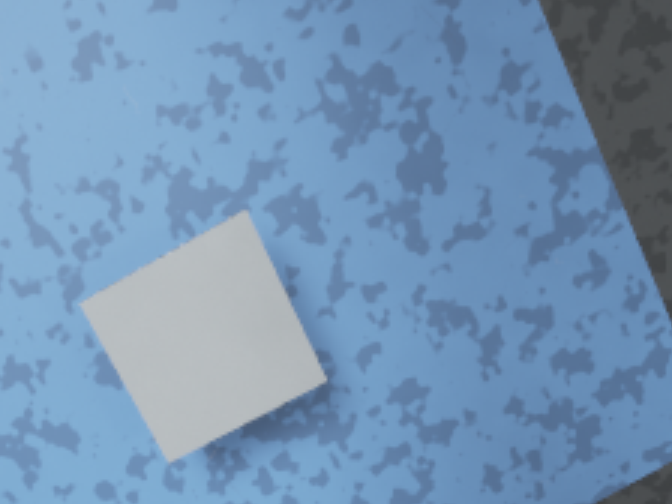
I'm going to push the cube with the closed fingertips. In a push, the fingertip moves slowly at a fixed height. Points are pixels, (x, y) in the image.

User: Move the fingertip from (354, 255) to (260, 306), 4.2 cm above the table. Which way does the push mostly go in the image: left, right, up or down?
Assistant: left

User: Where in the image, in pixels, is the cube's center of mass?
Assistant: (203, 332)

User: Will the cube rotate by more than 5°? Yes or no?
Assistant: No
